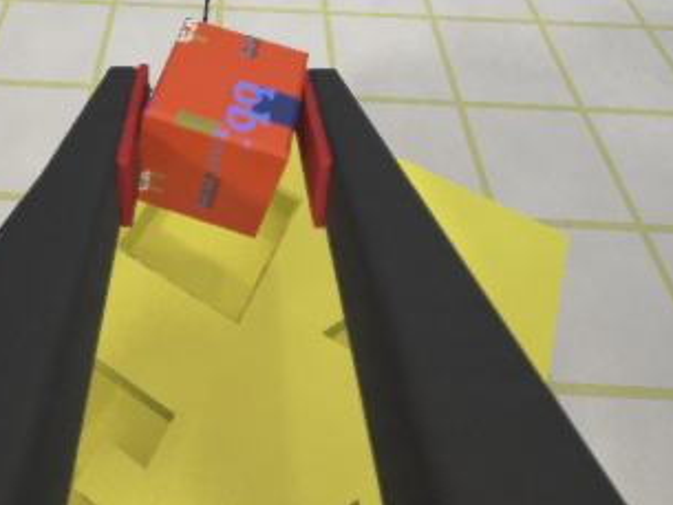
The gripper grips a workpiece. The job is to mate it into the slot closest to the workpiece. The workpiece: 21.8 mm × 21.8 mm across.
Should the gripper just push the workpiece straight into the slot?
Not yet. Tilt the workpiece's rear end 8° to the left, pivoting on its lower end. Roll it 16° clockwise, as seen from its rear end. Move the workpiece 3 mm toward the viewer. Then slide it straight in.
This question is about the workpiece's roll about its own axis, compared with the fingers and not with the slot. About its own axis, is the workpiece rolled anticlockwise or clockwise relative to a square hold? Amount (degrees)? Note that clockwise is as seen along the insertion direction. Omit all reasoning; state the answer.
Clockwise, 14°
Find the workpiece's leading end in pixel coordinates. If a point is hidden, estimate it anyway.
[208, 167]
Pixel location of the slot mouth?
[210, 220]
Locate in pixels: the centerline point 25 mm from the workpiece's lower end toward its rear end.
[232, 80]
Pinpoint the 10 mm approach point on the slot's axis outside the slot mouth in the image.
[211, 195]
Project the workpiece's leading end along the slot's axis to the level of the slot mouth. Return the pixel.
[208, 204]
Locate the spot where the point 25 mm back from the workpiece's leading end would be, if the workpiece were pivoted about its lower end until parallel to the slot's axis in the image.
[210, 81]
